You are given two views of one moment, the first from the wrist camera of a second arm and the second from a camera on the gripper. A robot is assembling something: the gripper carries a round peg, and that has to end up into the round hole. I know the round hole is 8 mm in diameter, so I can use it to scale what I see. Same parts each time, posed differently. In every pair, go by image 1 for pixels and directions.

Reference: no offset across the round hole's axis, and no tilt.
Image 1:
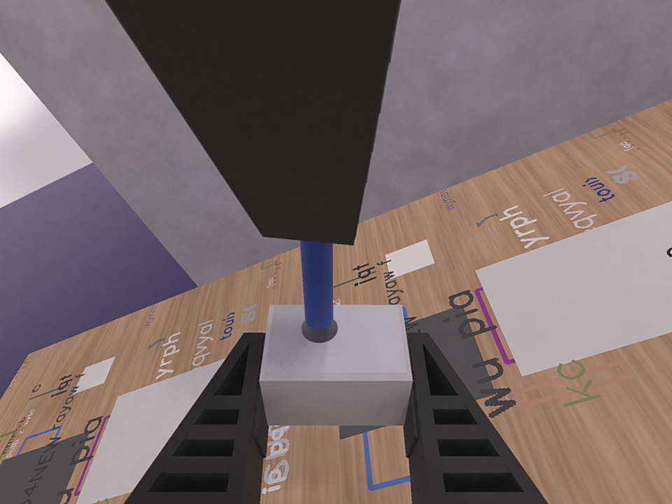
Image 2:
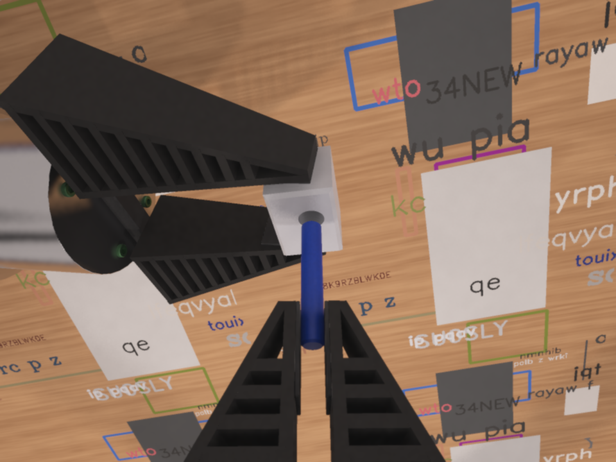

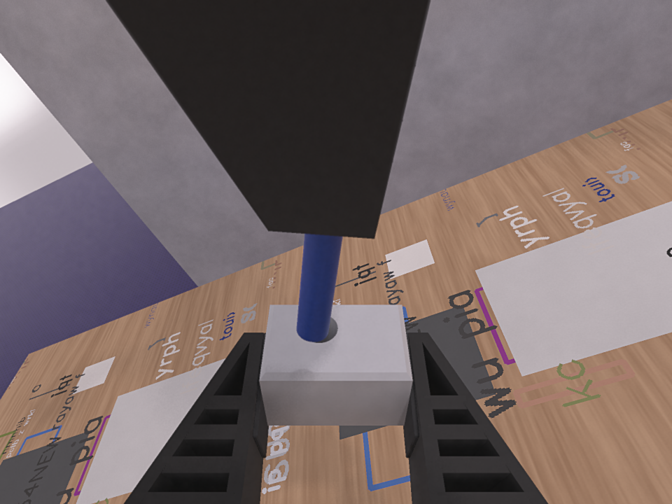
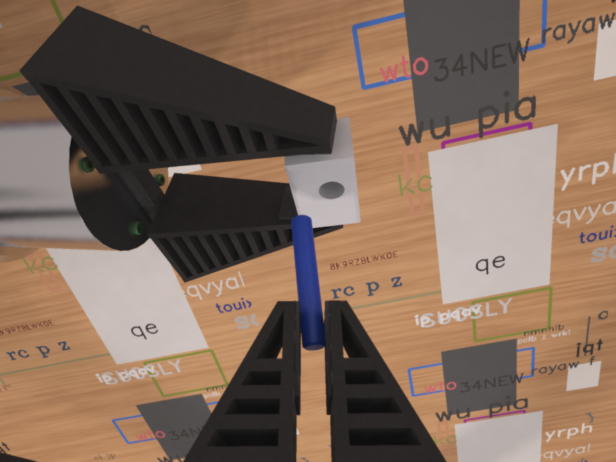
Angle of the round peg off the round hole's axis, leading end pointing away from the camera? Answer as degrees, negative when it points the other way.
-3
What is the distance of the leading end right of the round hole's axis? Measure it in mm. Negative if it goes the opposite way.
-1.5
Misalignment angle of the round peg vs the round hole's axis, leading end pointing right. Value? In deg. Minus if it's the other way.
-7
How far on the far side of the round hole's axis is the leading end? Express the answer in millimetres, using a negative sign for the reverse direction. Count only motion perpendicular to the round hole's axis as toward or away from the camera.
-9.3
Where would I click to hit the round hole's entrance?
(319, 328)

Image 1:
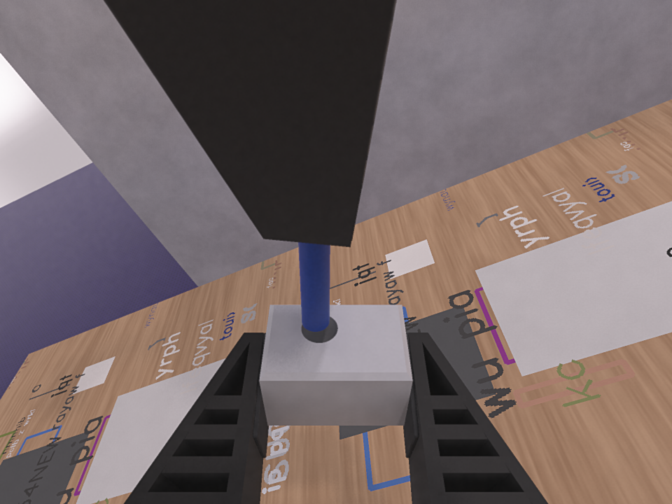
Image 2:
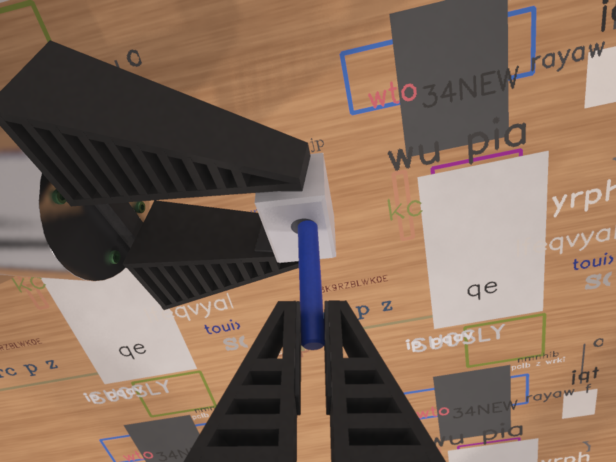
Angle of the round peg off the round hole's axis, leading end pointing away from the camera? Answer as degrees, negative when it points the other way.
-2
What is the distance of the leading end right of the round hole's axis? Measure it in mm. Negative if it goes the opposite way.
-0.8
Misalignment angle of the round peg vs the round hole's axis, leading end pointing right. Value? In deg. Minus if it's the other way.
-1
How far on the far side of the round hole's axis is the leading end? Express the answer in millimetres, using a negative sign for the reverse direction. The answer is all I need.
1.3
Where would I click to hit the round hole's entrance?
(319, 328)

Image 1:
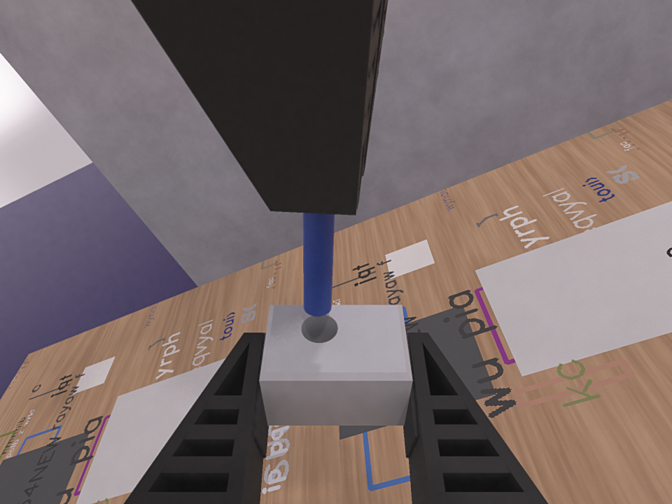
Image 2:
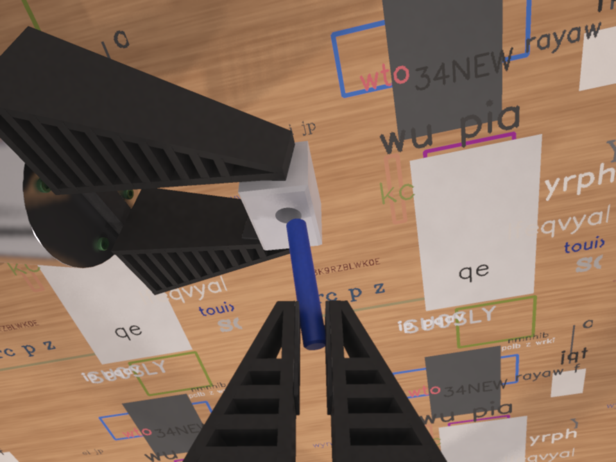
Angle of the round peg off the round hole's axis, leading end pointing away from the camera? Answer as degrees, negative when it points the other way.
-8
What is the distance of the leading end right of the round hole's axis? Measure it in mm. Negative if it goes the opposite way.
-0.3
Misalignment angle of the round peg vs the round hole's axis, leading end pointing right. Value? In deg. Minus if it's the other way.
-2
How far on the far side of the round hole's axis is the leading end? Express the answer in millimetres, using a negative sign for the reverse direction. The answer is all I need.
2.5
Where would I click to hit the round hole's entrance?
(319, 328)

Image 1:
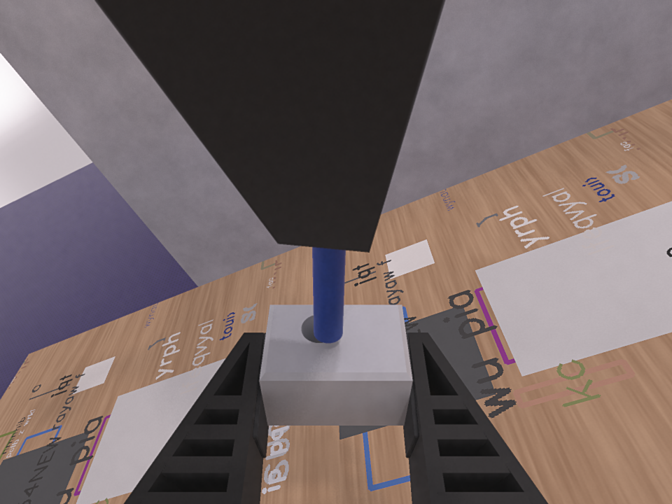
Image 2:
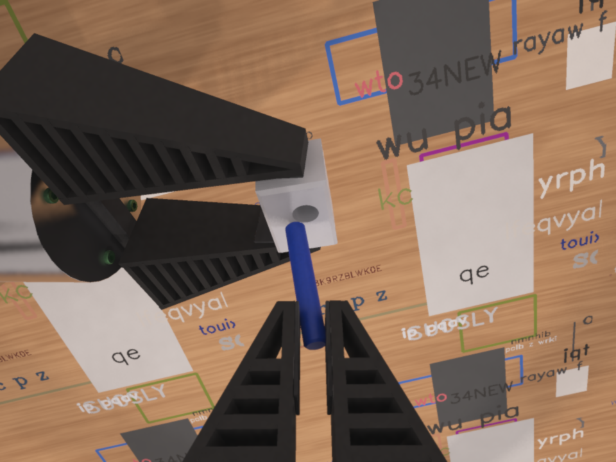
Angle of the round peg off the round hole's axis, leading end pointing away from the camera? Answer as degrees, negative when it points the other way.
-5
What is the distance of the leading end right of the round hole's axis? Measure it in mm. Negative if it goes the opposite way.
1.8
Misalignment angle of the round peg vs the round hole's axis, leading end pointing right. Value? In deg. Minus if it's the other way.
-1
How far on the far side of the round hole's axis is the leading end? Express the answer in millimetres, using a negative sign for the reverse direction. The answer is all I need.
-3.8
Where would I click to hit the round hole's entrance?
(319, 328)

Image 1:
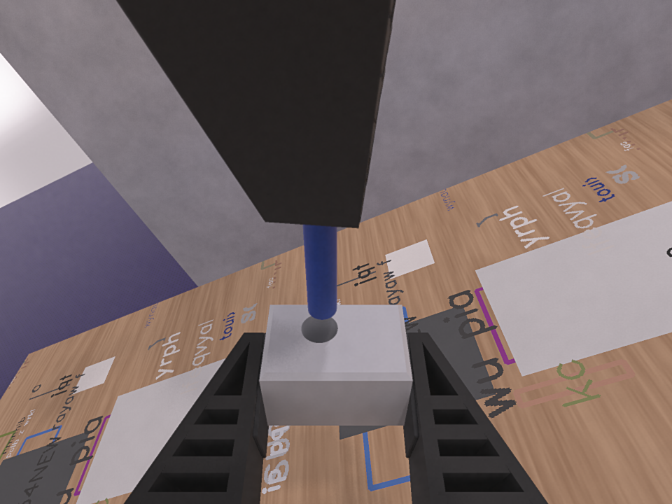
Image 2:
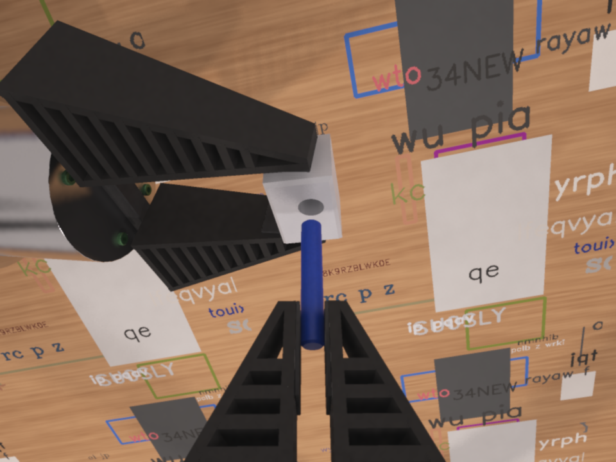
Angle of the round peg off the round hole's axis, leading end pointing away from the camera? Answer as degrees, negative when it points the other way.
0
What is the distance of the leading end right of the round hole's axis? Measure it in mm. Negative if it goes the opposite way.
0.7
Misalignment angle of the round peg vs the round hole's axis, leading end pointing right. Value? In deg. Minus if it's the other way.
0
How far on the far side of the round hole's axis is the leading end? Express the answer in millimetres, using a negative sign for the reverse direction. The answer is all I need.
-0.1
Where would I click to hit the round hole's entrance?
(319, 328)
